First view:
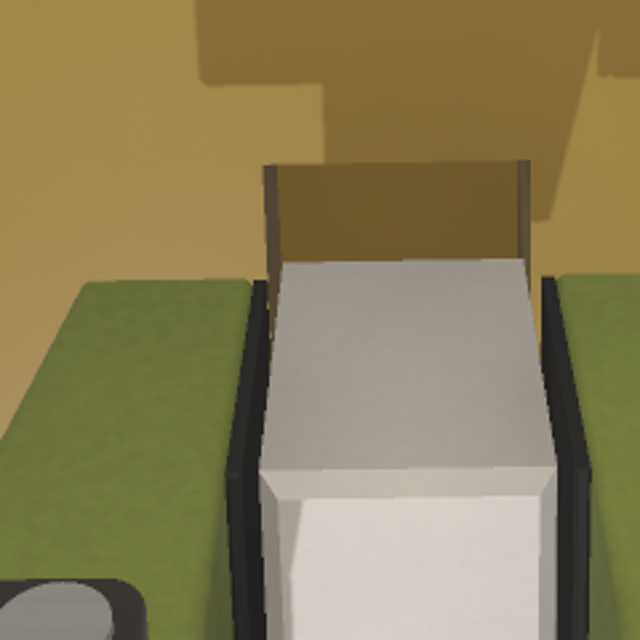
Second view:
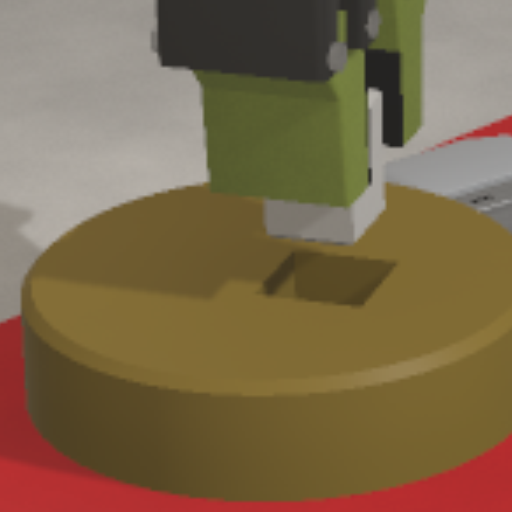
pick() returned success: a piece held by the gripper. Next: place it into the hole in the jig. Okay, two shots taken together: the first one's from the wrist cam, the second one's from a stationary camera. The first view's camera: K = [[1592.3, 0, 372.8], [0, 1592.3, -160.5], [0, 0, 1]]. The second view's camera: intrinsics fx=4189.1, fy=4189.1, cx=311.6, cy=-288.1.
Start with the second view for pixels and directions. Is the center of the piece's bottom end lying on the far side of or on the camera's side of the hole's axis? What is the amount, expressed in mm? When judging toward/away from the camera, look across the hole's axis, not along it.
0.3 mm to the far side
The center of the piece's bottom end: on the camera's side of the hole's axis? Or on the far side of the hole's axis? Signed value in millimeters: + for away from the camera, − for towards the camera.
+0.3
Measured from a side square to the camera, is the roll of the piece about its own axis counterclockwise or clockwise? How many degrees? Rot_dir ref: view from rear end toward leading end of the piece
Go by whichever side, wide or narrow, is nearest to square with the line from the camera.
21 deg clockwise
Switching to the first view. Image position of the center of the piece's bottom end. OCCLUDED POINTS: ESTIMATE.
(404, 356)
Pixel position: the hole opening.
(399, 281)
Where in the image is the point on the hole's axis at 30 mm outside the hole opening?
(403, 589)
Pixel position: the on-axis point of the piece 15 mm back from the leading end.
(408, 512)
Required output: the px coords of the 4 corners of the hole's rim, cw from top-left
(262, 164), (531, 160), (529, 393), (272, 397)
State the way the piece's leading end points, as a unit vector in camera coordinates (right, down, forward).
[0.01, -0.27, 0.96]
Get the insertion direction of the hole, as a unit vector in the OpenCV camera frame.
[0.01, -0.27, 0.96]
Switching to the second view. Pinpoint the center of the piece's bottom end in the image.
(326, 226)
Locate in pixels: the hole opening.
(327, 278)
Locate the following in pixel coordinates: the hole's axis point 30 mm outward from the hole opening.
(321, 107)
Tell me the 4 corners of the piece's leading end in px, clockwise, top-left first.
(302, 206), (377, 215), (350, 246), (273, 237)
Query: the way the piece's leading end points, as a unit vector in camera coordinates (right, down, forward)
[0.03, 0.96, 0.28]
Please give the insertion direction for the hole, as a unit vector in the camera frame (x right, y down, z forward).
[0.03, 0.96, 0.28]
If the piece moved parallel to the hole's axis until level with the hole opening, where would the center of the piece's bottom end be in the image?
(327, 277)
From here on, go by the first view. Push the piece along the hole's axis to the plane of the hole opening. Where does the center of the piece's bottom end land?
(403, 281)
